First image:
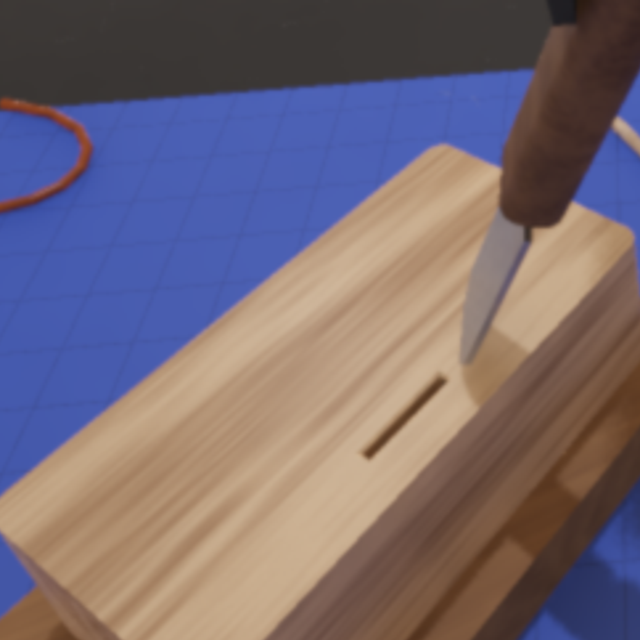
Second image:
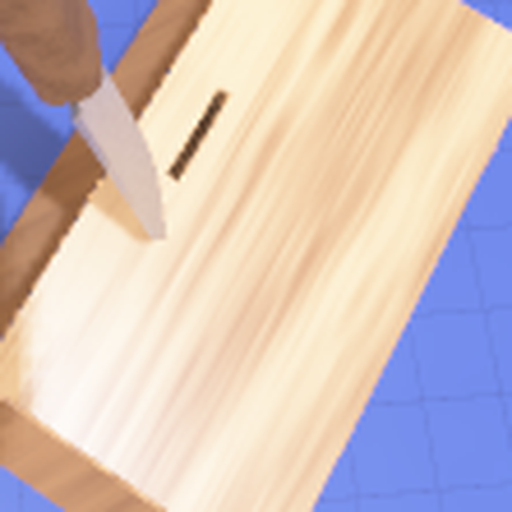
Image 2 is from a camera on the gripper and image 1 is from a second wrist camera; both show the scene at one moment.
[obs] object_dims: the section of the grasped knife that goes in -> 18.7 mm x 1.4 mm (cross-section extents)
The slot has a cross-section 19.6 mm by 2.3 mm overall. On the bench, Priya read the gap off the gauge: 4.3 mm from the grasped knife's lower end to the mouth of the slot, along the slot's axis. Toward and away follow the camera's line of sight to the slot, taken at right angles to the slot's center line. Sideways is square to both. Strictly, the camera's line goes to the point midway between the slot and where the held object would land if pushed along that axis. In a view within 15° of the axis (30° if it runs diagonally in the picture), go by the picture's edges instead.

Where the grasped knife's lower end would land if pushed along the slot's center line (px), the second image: (157, 210)
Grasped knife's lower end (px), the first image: (462, 333)
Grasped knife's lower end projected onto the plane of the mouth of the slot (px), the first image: (466, 348)
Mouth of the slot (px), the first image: (405, 414)
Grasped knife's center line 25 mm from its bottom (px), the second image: (125, 149)

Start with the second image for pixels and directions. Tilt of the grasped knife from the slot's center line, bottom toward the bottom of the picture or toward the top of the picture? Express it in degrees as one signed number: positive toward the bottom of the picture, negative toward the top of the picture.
14

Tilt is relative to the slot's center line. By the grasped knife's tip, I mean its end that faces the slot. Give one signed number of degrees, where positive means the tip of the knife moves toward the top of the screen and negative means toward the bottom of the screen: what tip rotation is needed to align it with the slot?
14

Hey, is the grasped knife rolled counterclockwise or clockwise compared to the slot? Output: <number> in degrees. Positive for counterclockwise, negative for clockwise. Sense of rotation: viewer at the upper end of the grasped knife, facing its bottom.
39

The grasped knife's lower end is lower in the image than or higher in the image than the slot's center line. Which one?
Lower

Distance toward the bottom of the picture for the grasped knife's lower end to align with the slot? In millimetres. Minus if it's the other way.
-14.5
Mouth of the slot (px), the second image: (199, 133)

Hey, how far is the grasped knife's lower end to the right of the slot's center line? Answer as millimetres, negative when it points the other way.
-8.6
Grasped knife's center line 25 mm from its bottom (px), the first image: (489, 275)
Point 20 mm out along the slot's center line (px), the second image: (222, 109)

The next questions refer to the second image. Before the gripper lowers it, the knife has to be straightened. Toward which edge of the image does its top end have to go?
Right

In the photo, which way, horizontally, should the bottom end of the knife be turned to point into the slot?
Left
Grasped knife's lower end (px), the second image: (161, 207)

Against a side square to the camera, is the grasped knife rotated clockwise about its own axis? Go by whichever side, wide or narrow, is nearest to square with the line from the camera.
Yes
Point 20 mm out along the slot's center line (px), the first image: (382, 342)

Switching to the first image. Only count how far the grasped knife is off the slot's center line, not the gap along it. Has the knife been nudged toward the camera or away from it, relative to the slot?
Away from it

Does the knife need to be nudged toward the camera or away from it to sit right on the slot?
Toward it
